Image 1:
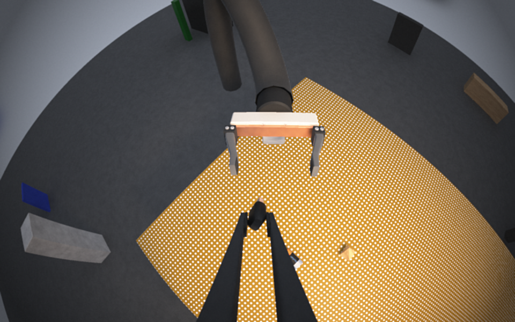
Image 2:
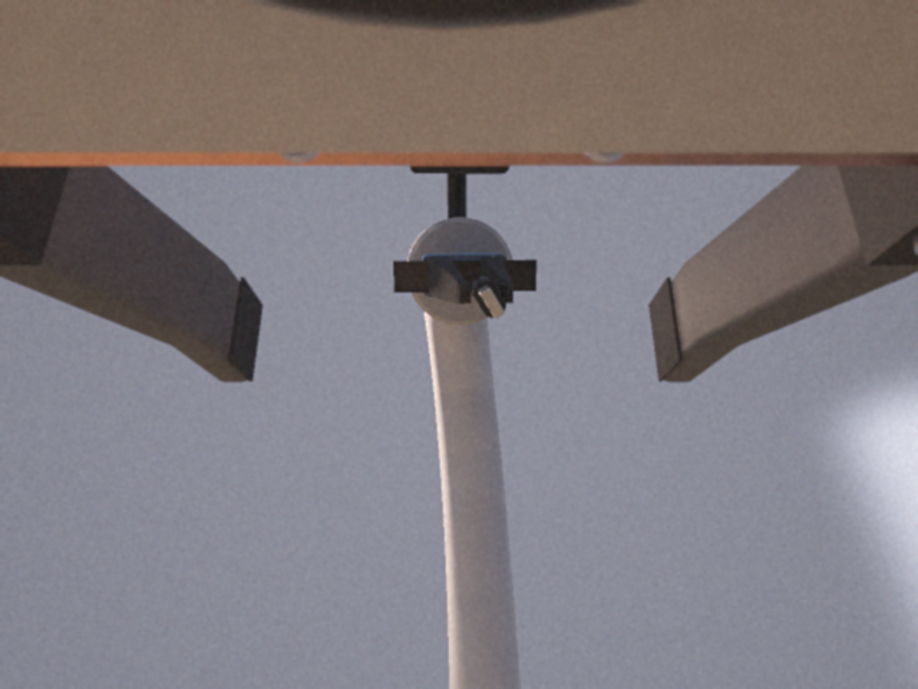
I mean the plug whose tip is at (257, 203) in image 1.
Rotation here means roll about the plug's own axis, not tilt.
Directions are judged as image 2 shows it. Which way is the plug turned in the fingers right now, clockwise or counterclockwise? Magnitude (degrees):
31° counterclockwise
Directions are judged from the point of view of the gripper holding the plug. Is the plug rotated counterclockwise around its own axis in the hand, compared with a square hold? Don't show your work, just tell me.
no
